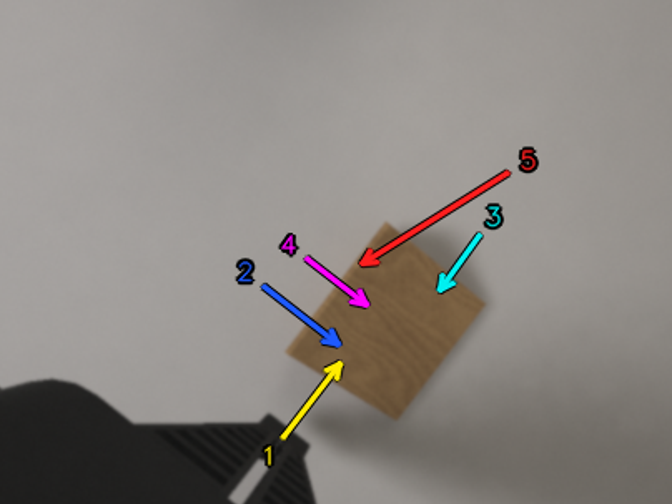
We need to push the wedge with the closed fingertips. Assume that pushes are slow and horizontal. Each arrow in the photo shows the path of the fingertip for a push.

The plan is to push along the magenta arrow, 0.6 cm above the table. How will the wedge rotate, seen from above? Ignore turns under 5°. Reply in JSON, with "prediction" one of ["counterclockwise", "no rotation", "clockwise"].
{"prediction": "no rotation"}
